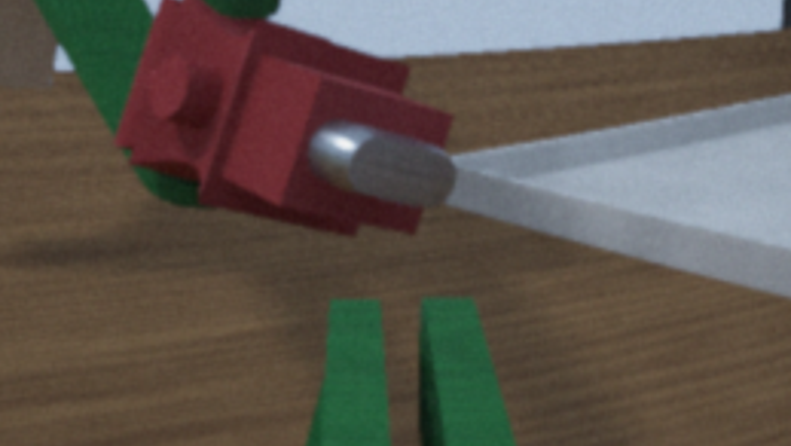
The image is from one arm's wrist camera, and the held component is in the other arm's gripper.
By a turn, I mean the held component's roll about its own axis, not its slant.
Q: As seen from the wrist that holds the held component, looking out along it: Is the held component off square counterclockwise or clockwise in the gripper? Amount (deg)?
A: 16° counterclockwise
